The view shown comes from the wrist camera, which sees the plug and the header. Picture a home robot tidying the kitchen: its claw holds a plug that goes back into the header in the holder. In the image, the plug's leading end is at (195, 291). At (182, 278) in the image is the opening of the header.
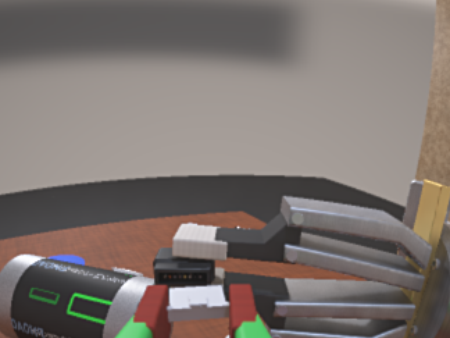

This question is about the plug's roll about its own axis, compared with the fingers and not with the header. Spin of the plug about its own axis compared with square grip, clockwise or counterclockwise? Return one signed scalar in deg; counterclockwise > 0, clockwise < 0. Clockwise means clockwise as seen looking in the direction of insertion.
0
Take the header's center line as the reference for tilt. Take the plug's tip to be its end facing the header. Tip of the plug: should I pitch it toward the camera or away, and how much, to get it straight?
Away, 5°
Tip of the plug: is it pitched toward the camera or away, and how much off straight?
Toward, 5°
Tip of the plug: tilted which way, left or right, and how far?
8° to the left
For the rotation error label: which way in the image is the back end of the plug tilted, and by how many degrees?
Right, 8°
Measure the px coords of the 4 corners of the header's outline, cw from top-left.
(157, 272), (206, 272), (206, 283), (158, 284)
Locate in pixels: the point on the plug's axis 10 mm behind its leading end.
(197, 306)
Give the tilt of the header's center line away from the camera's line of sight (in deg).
23 degrees
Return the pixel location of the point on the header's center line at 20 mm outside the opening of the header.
(176, 300)
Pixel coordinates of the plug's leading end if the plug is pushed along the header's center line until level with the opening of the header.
(197, 280)
